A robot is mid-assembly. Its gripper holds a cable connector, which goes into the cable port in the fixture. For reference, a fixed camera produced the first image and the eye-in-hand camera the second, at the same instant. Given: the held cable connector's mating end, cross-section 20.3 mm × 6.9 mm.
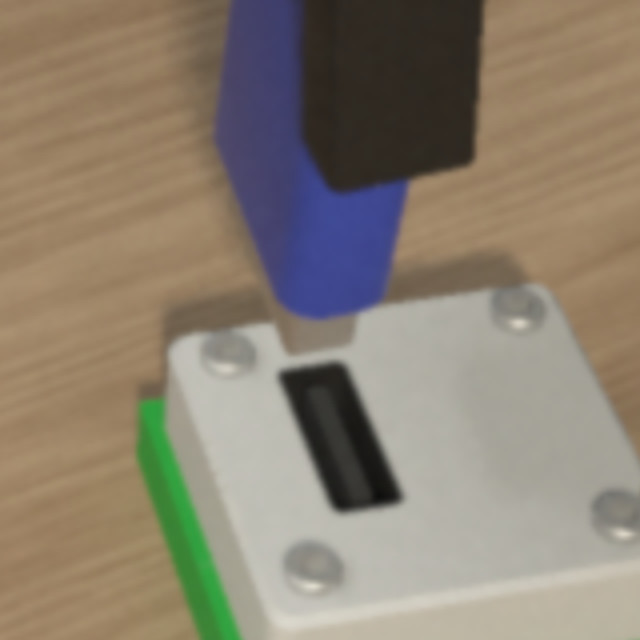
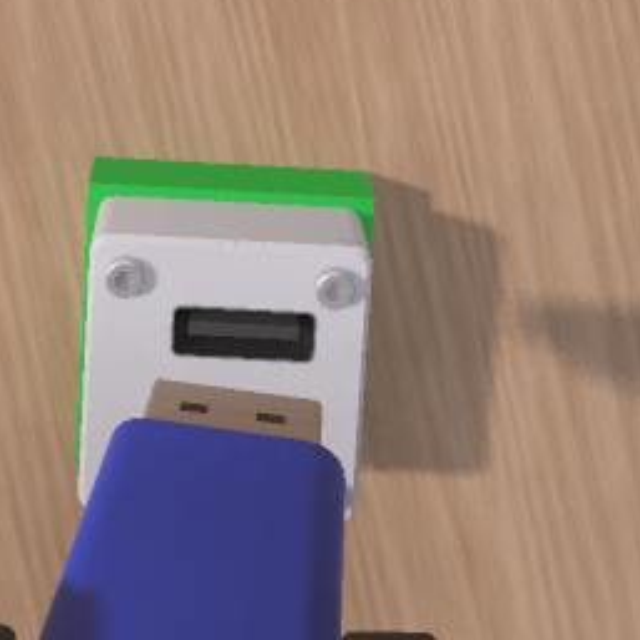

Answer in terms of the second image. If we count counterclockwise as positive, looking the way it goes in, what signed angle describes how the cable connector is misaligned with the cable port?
2°
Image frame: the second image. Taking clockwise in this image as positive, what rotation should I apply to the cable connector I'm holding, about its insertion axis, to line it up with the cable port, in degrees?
+2°
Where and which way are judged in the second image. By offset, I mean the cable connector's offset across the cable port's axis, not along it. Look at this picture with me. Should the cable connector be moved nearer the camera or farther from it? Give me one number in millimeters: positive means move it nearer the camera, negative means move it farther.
-8.0 mm
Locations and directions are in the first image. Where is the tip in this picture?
[288, 269]
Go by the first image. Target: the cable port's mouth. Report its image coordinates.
[339, 435]
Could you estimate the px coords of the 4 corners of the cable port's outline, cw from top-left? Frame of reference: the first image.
[276, 371], [343, 361], [404, 503], [334, 514]
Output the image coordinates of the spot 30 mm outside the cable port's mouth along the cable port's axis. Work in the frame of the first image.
[363, 215]
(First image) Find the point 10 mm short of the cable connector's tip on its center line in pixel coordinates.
[299, 202]
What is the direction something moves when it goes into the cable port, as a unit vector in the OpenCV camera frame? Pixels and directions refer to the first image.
[-0.01, 0.74, 0.67]
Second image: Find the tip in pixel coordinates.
[236, 415]
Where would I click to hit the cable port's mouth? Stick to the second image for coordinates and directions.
[243, 334]
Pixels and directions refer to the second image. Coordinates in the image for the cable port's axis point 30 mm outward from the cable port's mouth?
[251, 503]
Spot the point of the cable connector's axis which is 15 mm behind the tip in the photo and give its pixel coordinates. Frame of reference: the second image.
[216, 518]
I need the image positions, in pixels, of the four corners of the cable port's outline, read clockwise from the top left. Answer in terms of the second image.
[174, 306], [315, 314], [312, 361], [171, 354]
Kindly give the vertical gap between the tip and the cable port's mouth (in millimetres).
26.4
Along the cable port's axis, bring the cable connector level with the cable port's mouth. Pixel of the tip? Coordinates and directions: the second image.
[232, 282]
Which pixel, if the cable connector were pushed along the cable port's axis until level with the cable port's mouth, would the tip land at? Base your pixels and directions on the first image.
[271, 462]
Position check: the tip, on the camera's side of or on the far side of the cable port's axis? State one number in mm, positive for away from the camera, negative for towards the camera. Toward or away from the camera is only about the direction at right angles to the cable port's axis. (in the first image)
-4.7
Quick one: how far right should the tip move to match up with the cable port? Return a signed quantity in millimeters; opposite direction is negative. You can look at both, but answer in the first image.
+6.6
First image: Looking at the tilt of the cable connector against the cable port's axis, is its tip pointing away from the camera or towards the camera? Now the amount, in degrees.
9 degrees away
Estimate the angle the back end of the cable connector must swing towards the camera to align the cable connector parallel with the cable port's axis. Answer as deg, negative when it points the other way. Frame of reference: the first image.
-9
